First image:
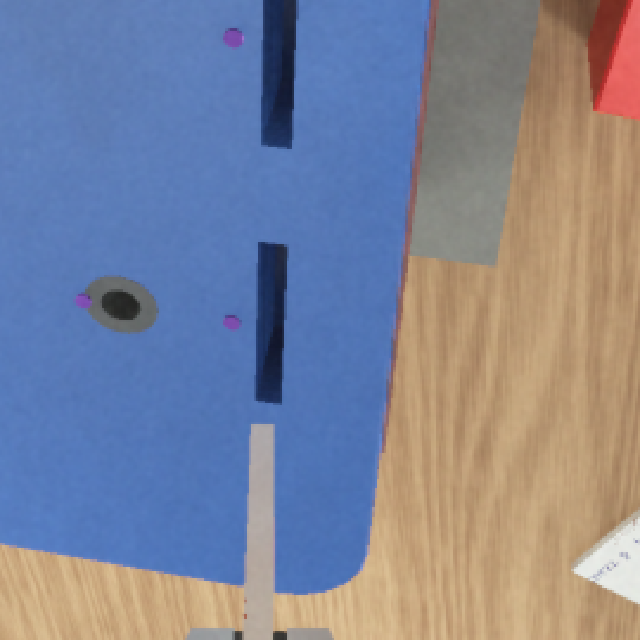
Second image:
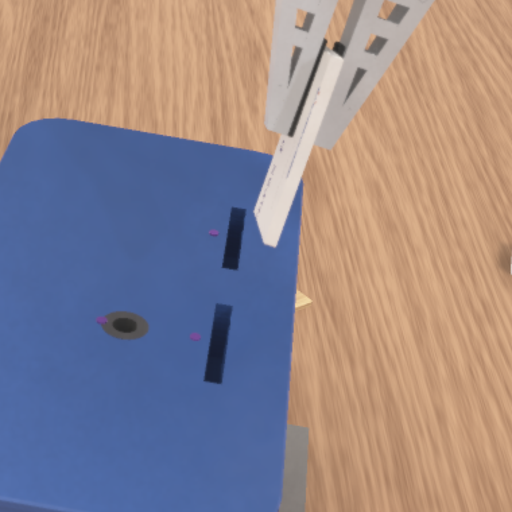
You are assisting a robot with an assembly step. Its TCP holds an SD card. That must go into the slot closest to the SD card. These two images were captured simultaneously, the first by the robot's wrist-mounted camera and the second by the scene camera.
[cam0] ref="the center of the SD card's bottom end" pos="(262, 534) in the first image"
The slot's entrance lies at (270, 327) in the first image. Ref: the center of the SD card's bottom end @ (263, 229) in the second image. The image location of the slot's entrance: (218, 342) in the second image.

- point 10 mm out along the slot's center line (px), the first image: (253, 393)
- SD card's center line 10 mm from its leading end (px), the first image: (261, 607)
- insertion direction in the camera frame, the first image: [0.17, -0.53, 0.83]
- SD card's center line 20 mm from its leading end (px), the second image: (303, 118)
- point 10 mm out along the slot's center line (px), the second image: (227, 297)
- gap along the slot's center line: 26 mm
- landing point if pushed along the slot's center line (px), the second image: (239, 349)
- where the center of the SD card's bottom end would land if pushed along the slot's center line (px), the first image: (304, 338)

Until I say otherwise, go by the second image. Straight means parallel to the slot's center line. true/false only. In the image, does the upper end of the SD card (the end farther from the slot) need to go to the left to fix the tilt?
true

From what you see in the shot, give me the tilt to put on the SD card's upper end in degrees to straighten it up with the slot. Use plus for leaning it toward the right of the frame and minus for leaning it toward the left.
-8.5°

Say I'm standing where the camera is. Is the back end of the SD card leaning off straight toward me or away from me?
Away

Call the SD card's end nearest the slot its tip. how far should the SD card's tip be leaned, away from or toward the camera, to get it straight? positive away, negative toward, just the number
+19.0°

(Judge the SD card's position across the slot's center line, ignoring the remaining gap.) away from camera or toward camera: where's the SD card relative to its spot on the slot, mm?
toward camera, 1 mm

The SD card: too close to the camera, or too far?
Too close

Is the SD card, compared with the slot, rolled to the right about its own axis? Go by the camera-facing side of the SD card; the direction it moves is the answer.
yes

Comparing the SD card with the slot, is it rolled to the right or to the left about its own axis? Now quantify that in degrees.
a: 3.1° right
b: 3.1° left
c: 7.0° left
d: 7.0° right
a
